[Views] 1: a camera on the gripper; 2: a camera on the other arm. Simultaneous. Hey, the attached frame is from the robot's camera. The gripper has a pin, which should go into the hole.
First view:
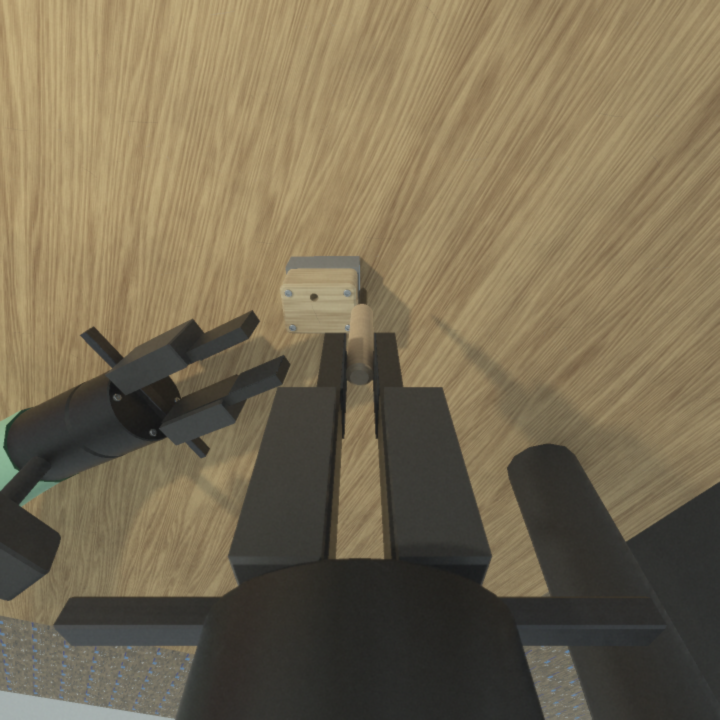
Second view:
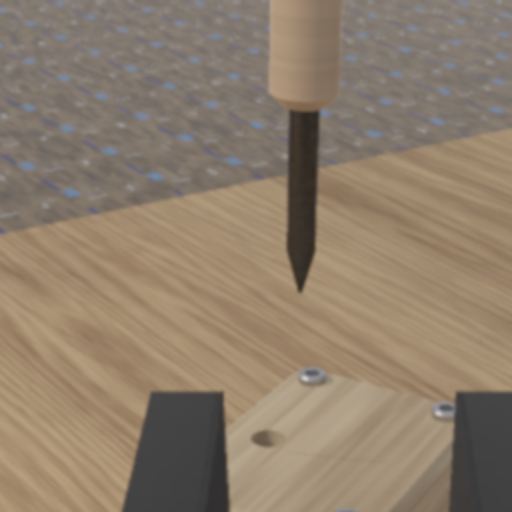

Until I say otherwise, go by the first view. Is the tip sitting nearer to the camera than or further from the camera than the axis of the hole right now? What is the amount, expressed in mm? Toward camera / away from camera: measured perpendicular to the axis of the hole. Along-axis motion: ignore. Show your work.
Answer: The first view: tip at (363, 287), hole at (314, 297)
The second view: tip at (300, 292), hole at (268, 438)
Let g be the gap along the axis, d the offset away from the first view's camera, and s the offset to the right in the first view
s ≈ 28.7 mm
In the first view it looks -14.5 mm out along the axis: 0.43 g + 0.89 d - 0.12 s = -14.5
In the second view it looks 25.8 mm out along the axis: 0.87 g - 0.32 d + 0.38 s = 25.8
Solving: g = 10.7 mm, d = -17.6 mm
So: 17.6 mm nearer

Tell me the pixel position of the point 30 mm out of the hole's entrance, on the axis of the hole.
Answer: (307, 319)

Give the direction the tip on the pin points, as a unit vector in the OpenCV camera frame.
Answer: [0.02, -0.55, 0.83]

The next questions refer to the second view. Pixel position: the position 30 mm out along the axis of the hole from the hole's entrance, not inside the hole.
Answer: (270, 261)

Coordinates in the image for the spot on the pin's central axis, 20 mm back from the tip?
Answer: (302, 182)

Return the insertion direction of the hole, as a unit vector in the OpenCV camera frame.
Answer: [-0.04, 0.85, 0.53]

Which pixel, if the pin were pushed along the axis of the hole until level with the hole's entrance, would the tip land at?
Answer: (298, 347)

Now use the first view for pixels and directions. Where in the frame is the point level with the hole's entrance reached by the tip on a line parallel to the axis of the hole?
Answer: (363, 280)
